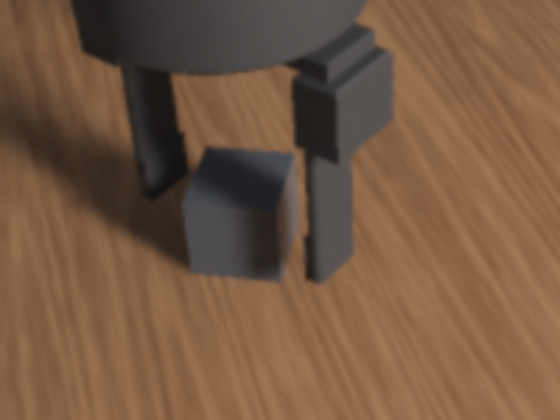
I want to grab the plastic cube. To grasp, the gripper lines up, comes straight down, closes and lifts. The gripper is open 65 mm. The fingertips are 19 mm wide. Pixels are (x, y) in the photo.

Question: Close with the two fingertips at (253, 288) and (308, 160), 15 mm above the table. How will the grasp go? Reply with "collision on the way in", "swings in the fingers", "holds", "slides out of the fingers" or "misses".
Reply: holds
